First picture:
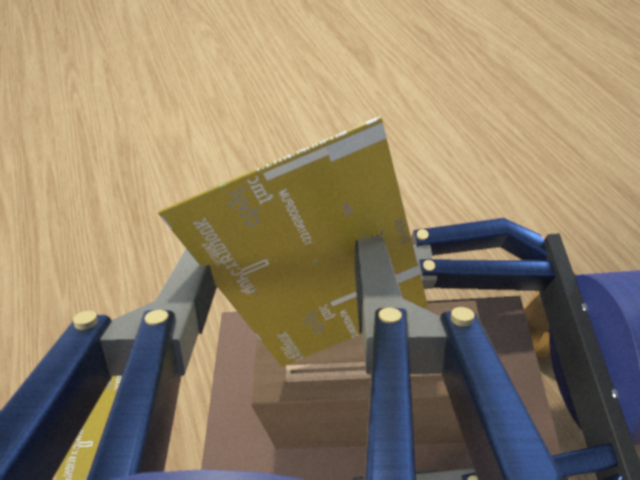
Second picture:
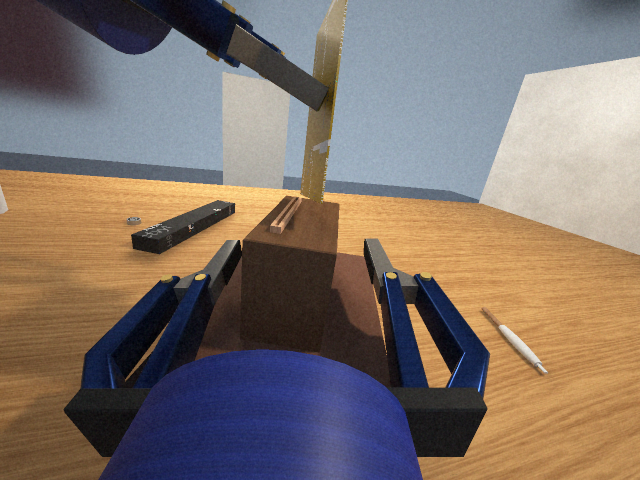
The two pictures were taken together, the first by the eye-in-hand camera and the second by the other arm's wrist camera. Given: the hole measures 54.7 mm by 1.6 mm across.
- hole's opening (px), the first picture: (370, 367)
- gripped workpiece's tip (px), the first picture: (354, 336)
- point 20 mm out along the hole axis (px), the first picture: (367, 340)
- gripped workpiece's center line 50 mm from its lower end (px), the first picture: (313, 254)
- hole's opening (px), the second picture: (289, 208)
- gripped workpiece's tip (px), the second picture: (309, 198)
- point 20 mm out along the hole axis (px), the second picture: (292, 168)
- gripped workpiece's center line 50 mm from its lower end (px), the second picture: (321, 93)
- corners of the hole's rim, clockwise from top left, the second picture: (296, 197), (298, 197), (278, 224), (275, 224)
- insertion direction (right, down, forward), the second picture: [-0.13, 0.92, 0.37]
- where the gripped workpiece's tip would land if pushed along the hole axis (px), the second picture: (307, 209)
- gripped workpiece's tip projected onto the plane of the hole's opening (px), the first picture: (355, 344)

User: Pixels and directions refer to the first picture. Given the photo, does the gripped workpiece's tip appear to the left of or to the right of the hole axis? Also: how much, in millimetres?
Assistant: left, 4 mm

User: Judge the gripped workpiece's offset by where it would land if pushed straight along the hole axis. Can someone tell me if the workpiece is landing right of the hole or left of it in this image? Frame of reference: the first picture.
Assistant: It's landing left of it.

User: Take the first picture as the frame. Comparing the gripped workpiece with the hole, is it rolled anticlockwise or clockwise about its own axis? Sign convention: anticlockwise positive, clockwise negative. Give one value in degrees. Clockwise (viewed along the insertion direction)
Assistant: 17

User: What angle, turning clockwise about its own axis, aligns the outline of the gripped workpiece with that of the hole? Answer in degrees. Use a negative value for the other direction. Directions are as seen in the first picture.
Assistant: 17

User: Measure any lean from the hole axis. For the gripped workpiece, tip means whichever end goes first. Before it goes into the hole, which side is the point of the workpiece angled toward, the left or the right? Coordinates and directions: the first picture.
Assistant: It's angled toward the right.

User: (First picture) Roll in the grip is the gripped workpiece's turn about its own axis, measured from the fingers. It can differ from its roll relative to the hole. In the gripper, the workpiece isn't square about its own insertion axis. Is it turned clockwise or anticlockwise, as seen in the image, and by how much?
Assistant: anticlockwise, 17°

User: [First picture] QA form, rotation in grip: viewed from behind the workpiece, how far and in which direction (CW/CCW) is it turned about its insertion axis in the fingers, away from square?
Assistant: 17° CCW

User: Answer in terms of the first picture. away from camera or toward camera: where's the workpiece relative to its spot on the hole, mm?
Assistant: away from camera, 9 mm

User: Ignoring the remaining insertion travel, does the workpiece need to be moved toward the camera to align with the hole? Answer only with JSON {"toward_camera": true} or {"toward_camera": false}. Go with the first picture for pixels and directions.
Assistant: {"toward_camera": true}

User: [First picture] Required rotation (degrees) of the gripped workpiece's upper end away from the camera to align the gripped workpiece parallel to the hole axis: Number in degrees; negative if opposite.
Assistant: 1

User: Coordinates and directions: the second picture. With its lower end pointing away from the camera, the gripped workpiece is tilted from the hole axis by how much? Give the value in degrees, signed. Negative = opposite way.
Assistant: -9

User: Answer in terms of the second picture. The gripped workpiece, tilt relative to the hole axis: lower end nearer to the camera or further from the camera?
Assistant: nearer

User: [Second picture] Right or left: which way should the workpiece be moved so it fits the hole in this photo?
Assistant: left

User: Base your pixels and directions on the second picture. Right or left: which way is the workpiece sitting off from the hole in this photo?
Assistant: right
